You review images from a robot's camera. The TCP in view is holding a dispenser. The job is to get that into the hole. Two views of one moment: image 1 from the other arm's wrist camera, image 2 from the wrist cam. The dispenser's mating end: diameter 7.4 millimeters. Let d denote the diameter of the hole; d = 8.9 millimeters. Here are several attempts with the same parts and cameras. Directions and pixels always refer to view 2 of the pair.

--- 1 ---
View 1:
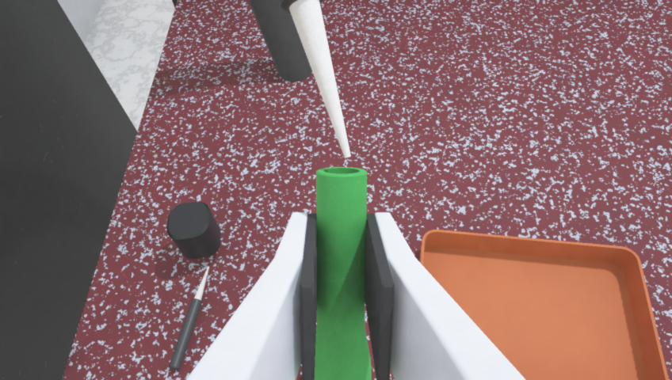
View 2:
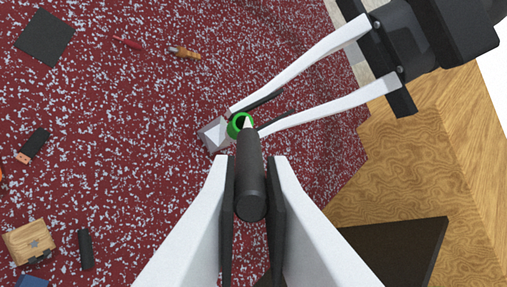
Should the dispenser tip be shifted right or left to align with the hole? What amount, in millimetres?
left, 2.2 mm

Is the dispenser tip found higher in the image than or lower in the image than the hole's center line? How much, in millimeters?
higher, 2.7 mm
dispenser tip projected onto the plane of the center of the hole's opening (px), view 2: [246, 118]
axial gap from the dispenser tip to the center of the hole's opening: 3.8 mm

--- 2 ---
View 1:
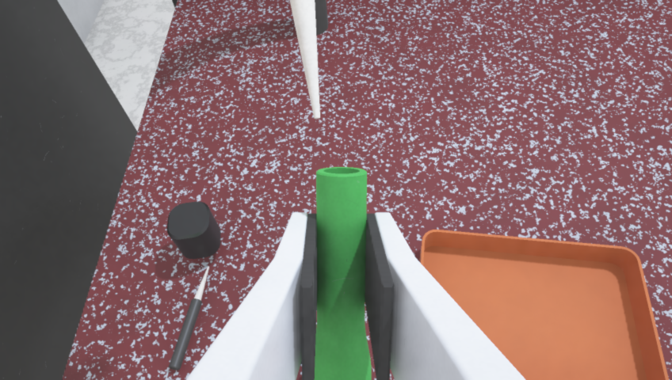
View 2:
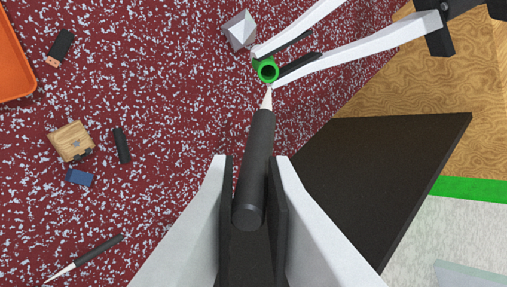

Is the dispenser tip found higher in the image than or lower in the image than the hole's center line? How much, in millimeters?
lower, 6.7 mm
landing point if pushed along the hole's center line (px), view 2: [268, 83]
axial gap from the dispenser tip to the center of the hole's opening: 12.7 mm

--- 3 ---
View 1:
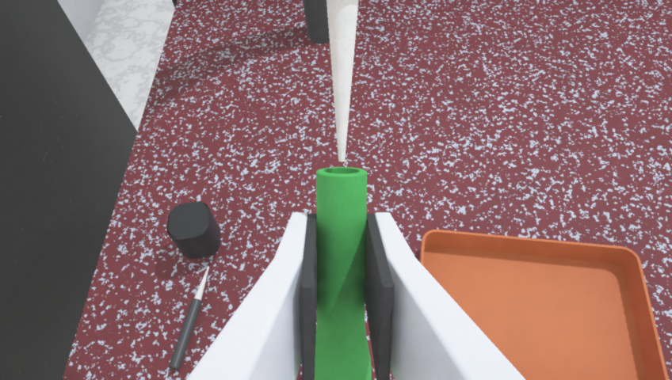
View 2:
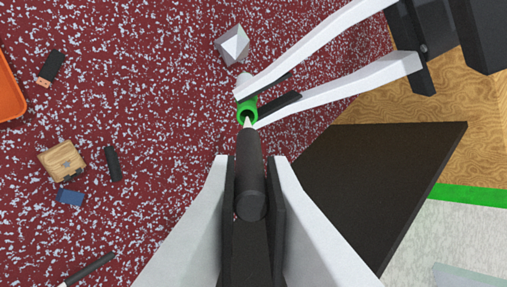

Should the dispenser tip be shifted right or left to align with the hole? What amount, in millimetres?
0.0 mm

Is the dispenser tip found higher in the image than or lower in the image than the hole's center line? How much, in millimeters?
0.0 mm
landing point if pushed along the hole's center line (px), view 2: [247, 116]
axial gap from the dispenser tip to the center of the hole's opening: 2.4 mm
